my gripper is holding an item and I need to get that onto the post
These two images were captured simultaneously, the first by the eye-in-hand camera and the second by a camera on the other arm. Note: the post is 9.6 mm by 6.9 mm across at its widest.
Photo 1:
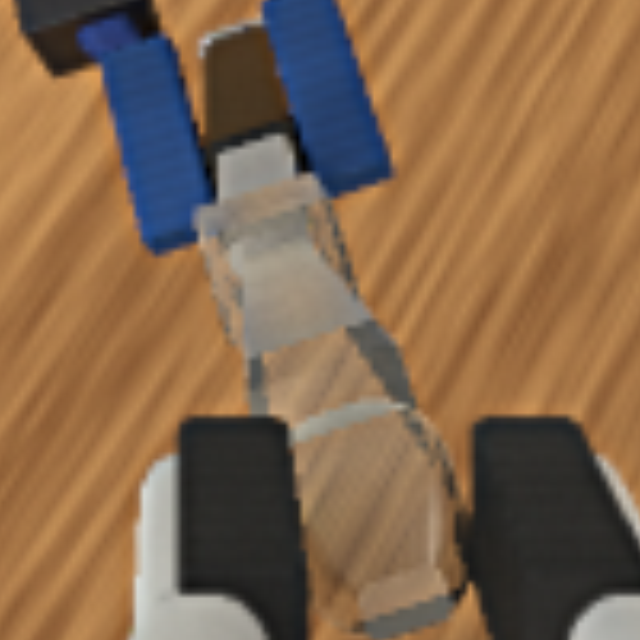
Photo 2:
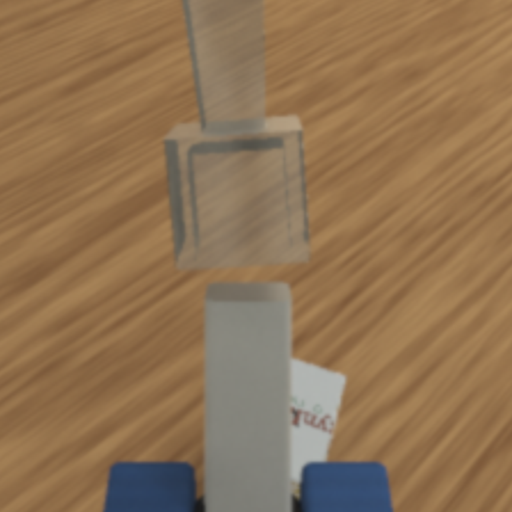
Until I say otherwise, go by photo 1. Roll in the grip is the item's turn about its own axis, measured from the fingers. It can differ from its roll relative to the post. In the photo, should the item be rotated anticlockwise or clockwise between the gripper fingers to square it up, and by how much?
It should be rotated 17° clockwise between the fingers.

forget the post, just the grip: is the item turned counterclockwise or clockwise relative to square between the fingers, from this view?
counterclockwise

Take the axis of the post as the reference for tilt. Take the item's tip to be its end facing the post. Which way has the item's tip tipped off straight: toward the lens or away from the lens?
Away from the lens, by 5°.

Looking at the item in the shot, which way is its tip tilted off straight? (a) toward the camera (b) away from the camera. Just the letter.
b

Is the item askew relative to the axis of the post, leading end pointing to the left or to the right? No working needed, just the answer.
left

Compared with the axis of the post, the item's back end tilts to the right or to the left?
right
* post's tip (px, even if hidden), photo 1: [267, 238]
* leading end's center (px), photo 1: [268, 240]
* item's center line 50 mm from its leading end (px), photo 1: [324, 388]
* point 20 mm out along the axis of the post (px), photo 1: [275, 306]
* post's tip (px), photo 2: [248, 291]
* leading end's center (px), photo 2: [244, 249]
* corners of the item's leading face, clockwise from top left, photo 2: [187, 238], [304, 230], [311, 263], [174, 272]
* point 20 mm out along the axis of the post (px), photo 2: [248, 116]
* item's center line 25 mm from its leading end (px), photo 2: [226, 24]
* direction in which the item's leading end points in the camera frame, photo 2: [0.07, 0.99, 0.12]
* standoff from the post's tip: 5 mm
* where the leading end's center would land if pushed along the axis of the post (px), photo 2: [244, 295]
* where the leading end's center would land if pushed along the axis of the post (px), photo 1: [266, 224]

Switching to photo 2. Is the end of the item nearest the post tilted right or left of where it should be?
right

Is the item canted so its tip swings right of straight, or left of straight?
Right

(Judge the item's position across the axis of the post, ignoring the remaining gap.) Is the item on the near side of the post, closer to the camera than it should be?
Yes

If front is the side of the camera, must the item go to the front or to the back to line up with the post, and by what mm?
To the back, 1 mm.
